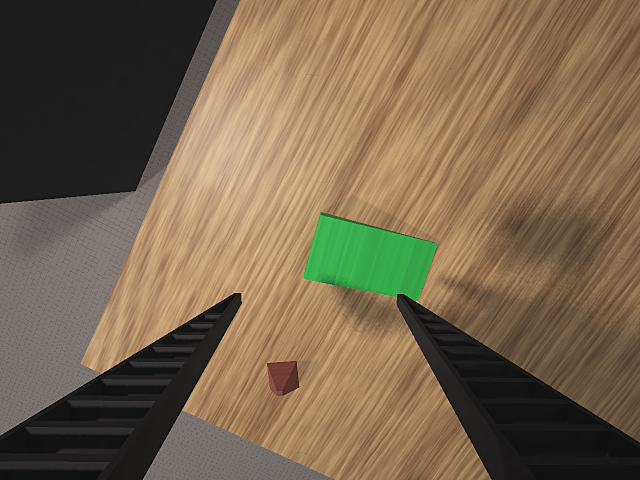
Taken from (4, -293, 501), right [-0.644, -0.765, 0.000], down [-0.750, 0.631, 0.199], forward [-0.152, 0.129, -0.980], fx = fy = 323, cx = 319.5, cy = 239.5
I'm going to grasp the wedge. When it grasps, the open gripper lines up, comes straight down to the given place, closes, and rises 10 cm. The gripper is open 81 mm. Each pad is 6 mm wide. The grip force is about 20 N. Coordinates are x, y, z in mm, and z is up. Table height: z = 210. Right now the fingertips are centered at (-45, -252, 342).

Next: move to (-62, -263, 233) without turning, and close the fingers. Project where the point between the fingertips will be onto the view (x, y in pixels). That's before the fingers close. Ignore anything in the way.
(342, 257)

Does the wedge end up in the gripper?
No.

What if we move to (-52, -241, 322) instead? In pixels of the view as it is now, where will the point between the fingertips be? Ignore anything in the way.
(313, 306)

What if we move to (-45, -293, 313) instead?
(372, 238)

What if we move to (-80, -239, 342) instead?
(342, 361)

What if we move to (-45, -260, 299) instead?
(328, 266)
